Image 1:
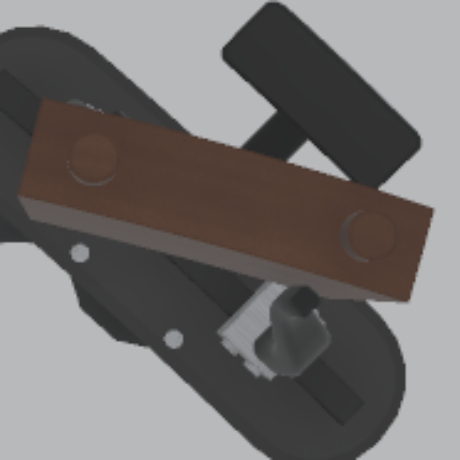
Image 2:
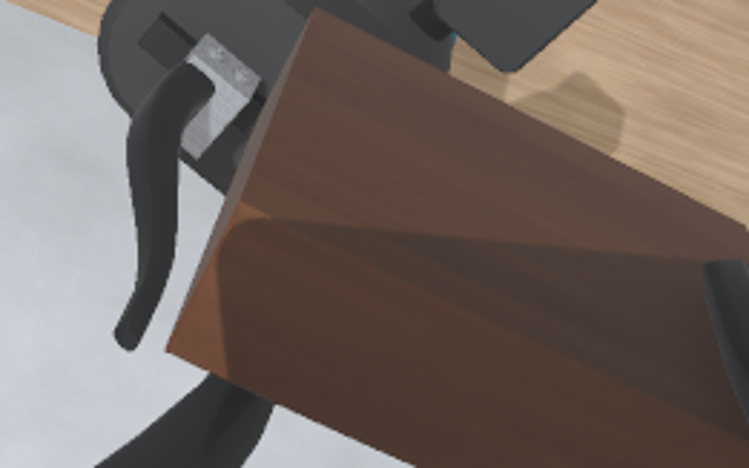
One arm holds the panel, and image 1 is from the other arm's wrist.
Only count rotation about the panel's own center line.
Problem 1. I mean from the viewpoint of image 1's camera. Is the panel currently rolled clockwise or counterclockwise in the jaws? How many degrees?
29° counterclockwise
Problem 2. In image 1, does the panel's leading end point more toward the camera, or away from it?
Toward
